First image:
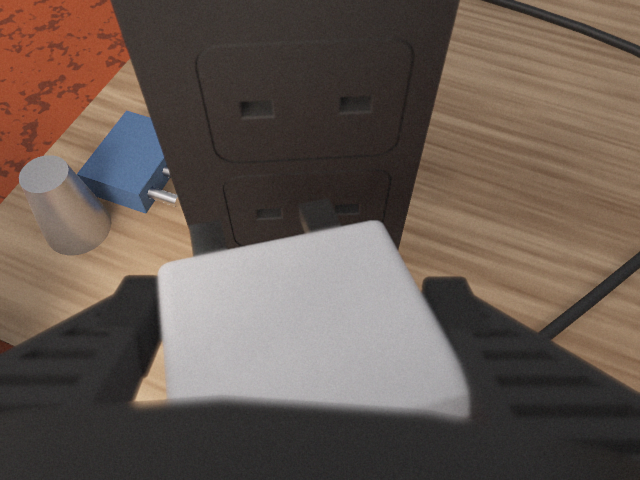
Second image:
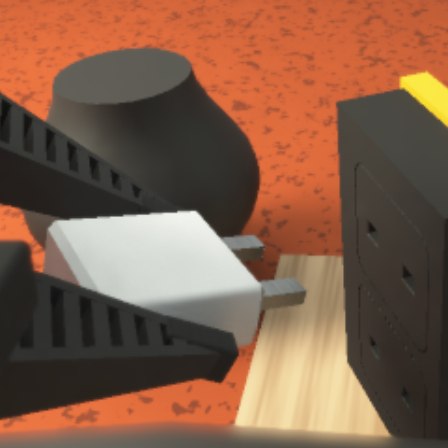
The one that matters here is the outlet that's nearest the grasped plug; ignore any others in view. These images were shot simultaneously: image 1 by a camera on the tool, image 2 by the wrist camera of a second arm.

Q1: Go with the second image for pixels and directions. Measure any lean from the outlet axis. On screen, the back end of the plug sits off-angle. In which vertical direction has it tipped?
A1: Up
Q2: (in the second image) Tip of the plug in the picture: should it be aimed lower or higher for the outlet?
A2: higher
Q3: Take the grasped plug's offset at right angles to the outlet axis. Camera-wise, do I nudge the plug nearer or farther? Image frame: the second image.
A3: nearer
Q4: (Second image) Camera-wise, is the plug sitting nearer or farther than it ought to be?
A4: farther
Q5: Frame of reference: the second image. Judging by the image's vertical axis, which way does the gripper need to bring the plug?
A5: Down
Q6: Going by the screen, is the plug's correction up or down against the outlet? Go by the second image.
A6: The correction is down on the screen.
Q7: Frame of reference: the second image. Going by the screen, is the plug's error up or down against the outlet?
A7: The error is up on the screen.
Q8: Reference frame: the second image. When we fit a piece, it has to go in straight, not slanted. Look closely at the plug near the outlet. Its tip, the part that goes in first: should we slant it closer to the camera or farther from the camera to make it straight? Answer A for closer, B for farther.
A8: A
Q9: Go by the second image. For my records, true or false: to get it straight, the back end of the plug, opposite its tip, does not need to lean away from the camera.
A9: False
